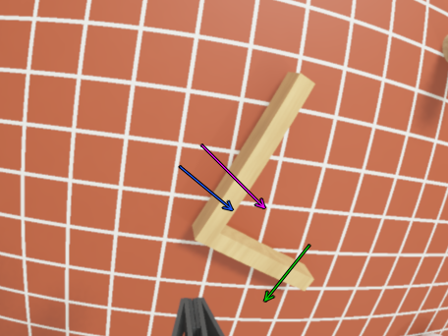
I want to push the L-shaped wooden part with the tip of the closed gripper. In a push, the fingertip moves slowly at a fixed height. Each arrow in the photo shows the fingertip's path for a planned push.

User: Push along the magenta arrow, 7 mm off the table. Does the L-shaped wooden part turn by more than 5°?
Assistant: No.
